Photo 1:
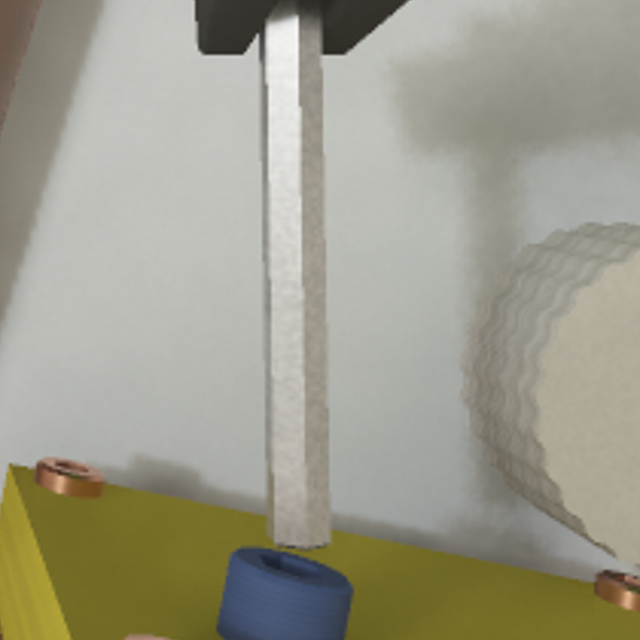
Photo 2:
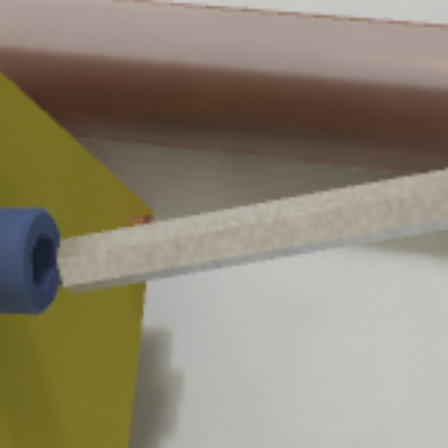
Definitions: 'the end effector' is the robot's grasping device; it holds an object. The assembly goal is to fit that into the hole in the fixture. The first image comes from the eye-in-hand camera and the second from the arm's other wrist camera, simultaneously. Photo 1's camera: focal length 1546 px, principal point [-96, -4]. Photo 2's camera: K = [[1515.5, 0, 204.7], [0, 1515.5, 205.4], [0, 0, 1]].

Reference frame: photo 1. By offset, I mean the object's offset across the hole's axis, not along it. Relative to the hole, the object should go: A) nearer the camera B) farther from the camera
A

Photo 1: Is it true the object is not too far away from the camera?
No

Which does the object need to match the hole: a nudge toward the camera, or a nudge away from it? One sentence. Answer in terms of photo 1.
It needs a nudge toward the camera.

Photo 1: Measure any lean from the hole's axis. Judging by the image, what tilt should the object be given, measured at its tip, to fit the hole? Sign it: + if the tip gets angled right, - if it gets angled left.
-11°

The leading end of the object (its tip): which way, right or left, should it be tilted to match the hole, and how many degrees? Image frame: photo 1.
Left, 11°
